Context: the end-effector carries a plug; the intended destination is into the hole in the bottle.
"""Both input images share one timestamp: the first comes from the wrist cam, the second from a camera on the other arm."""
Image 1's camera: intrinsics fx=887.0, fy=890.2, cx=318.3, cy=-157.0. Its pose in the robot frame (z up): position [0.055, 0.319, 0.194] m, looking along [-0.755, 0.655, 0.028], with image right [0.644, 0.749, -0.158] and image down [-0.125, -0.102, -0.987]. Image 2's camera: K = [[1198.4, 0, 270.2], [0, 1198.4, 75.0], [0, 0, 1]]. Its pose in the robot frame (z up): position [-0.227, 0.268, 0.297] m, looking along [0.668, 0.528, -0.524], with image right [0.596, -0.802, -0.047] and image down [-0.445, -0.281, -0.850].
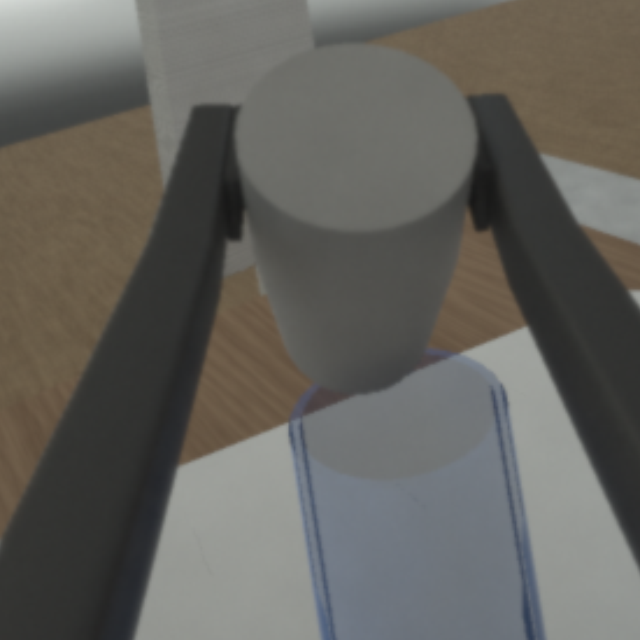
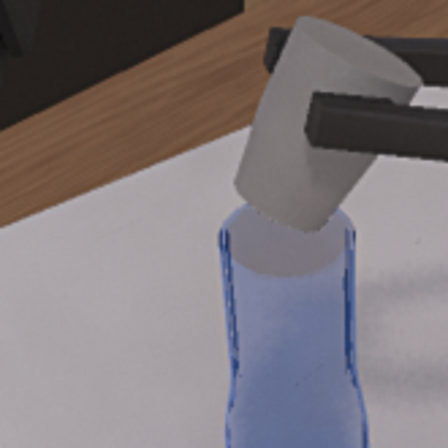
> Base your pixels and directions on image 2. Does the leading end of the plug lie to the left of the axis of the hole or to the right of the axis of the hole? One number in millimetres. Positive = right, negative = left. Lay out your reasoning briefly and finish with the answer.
Lower end at (278, 202), hole at (286, 235)
Gap along the axis ≈ 13.4 mm
Pushed straight in, it lands at (281, 247)
Its miss has a component of 6.0 px left
Scale that way ≈ 4.17 px/mm
Offset = 6.0 / 4.17 = 1.4 mm
So: -1.4
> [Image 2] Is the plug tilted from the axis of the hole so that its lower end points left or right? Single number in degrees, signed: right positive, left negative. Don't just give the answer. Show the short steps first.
Lower end at (278, 202)
30 mm back along its center line: (337, 92)
If it were straight, that would be at (272, 94)
The difference has a component of 65.6 px right
At about 4.49 px/mm, that's 65.6 / 4.49 = 14.6 mm
Its top leans asin(14.6 / 30) = 29° that way, so its lower end points left
So: -29
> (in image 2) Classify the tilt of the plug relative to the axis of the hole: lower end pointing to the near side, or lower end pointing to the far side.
near side
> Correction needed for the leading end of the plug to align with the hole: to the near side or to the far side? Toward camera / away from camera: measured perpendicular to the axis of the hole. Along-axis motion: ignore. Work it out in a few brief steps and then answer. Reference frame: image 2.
Image 2: lower end at (278, 202), hole at (286, 235)
Image 1: lower end at (355, 316), hole at (397, 409)
Let g be the gap along the axis, d the offset away from image 2's camera, and s the offset to the right in image 2
s ≈ -1.4 mm
In image 2 it looks 7.6 mm out along the axis: 0.77 g + 0.63 d = 7.6
In image 1 it looks -4.1 mm across the axis (right is positive): 0.98 d - 0.2 s = -4.1
Solving: g = 13.5 mm, d = -4.5 mm
So: far side
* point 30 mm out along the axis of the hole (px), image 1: (365, 210)
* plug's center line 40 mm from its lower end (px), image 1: (355, 131)
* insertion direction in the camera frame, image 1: [0.16, 0.99, -0.03]
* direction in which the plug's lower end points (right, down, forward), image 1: [0.02, 0.87, 0.49]
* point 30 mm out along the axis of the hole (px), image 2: (281, 132)
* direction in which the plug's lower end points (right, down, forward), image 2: [-0.44, 0.86, 0.26]
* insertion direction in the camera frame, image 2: [0.05, 0.85, 0.52]
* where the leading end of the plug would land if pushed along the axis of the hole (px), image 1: (369, 405)
